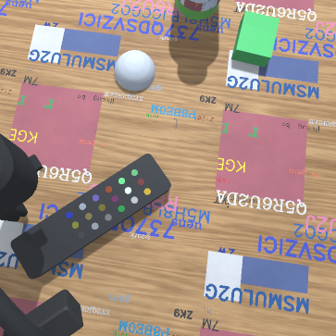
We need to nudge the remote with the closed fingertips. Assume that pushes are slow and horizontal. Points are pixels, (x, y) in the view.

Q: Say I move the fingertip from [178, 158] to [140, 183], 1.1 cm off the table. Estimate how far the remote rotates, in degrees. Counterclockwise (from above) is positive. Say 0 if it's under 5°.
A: 0

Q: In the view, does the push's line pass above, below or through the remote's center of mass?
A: Through it

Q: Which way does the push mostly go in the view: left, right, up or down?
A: left
